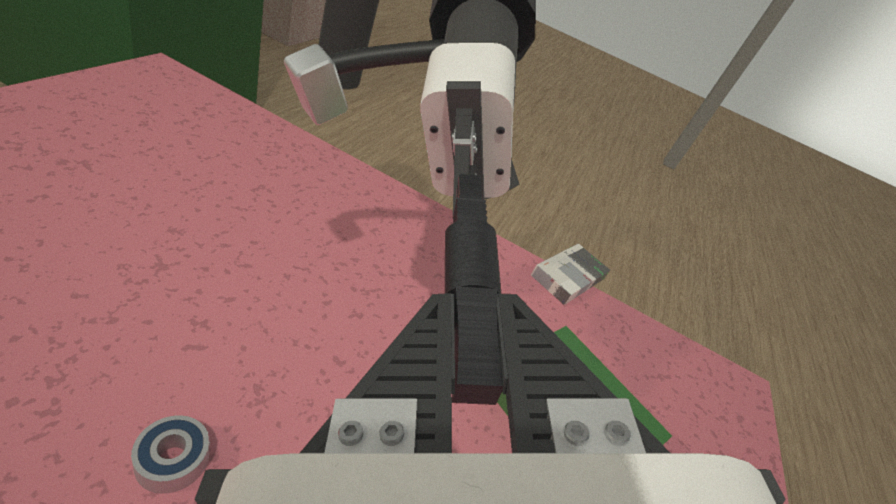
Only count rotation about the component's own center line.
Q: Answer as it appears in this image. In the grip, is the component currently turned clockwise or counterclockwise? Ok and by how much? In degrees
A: clockwise, 7°

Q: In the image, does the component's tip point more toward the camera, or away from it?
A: away
